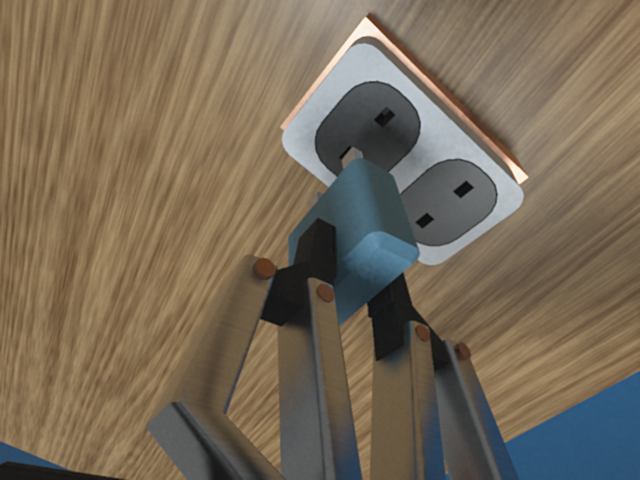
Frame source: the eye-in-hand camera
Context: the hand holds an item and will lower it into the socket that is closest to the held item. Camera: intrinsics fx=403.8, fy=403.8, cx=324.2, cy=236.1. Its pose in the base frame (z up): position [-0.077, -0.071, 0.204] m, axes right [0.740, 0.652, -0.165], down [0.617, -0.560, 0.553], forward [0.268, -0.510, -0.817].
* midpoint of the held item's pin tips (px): [333, 177]
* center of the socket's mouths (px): [365, 137]
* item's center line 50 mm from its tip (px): [350, 284]
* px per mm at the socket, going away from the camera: 2.4
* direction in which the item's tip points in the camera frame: [-0.08, -0.69, 0.72]
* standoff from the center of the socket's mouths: 29.5 mm
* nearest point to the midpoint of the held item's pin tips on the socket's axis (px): [359, 166]
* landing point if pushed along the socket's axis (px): [343, 147]
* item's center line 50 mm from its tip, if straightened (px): [304, 260]

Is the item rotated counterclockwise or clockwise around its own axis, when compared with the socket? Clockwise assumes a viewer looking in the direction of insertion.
counterclockwise

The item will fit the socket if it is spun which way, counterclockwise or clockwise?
clockwise

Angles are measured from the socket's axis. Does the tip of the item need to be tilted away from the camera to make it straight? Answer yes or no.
yes

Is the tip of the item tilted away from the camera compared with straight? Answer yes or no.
no

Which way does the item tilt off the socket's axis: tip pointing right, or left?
left

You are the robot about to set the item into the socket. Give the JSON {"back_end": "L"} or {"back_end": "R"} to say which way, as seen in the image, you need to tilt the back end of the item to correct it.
{"back_end": "L"}

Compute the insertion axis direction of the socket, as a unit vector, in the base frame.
[0.00, 0.00, -1.00]

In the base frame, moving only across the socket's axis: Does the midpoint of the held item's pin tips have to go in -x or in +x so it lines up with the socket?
+x

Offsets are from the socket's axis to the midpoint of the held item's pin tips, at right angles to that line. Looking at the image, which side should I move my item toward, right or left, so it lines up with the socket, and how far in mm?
Right, 7.8 mm

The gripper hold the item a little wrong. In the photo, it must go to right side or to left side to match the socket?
Right side

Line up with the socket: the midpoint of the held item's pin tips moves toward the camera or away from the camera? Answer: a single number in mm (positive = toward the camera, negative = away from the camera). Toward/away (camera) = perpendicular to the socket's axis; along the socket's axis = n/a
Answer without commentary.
7.0

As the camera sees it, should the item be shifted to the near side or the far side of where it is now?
the near side

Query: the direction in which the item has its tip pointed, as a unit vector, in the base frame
[-0.29, -0.03, -0.96]

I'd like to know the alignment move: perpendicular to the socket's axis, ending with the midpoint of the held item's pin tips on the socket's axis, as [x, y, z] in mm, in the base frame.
[3.6, 9.8, 0.0]
